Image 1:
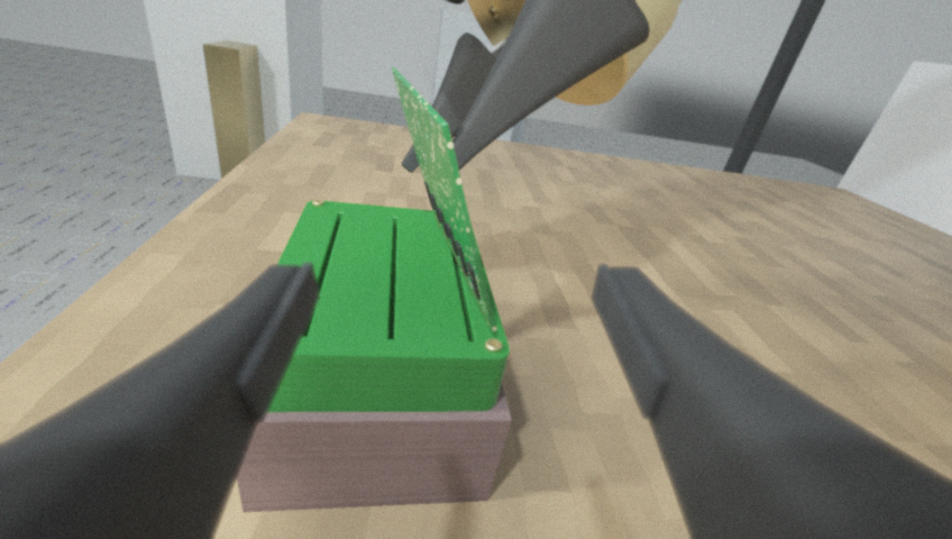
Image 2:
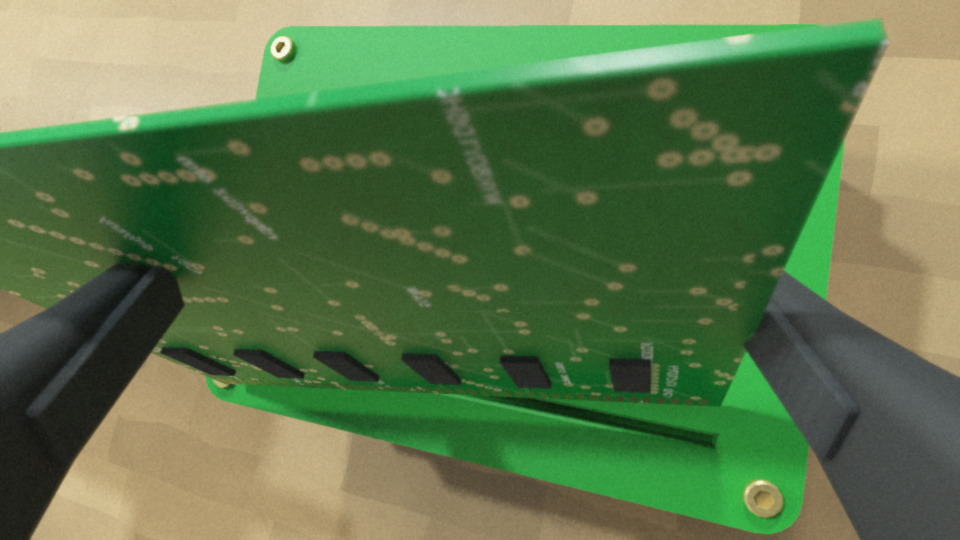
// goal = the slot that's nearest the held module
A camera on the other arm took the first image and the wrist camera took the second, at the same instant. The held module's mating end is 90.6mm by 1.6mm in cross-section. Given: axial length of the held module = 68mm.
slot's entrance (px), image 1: (457, 268)
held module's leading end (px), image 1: (458, 260)
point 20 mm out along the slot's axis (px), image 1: (464, 224)
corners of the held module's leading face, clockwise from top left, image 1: (434, 216), (437, 215), (494, 325), (489, 327)
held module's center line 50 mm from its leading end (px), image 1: (426, 143)
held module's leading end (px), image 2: (439, 389)
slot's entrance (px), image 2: (447, 387)
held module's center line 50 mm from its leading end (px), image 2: (273, 250)
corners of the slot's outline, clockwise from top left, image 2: (251, 341), (705, 434), (703, 447), (249, 351)
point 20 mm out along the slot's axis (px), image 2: (401, 401)
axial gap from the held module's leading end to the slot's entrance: 0.4 cm
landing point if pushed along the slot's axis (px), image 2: (447, 387)
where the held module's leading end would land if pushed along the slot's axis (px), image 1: (457, 268)
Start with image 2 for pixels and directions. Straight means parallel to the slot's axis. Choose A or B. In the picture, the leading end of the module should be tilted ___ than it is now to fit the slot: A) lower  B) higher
B
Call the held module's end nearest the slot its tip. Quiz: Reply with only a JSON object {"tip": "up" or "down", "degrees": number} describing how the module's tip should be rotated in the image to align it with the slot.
{"tip": "up", "degrees": 20}
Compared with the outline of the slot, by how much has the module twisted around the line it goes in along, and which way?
Anticlockwise, 9°.
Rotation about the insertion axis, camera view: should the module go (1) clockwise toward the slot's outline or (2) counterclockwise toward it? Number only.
1
